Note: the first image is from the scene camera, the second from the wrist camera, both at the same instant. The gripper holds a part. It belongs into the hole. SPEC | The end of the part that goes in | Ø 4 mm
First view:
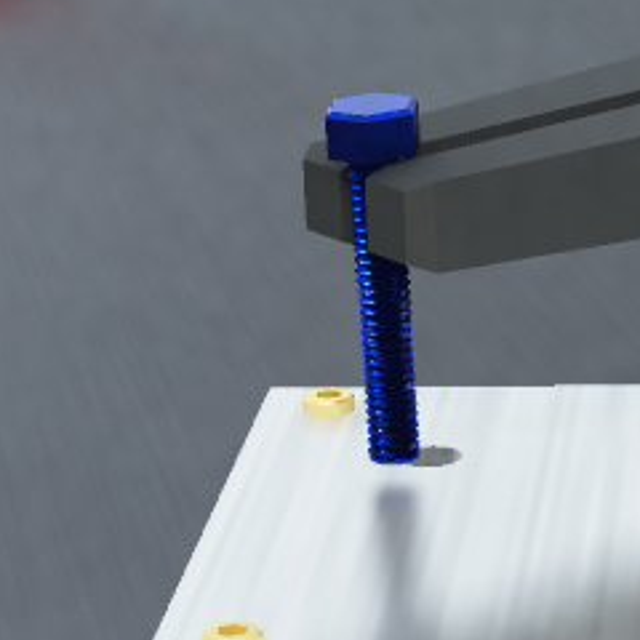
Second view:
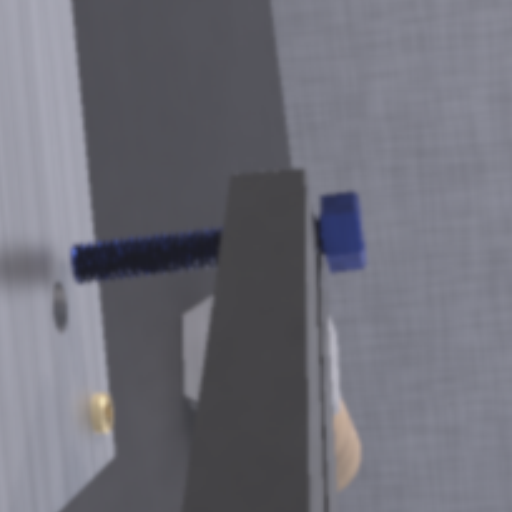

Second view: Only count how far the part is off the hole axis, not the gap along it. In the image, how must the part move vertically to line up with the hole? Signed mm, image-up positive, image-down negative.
-3.9 mm

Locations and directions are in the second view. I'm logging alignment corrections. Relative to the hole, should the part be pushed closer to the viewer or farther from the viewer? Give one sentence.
It should be pushed closer to the viewer.

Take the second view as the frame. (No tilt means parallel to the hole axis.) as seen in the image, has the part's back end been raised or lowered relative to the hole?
it's been raised.

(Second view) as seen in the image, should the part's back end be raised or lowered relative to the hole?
it should be lowered.
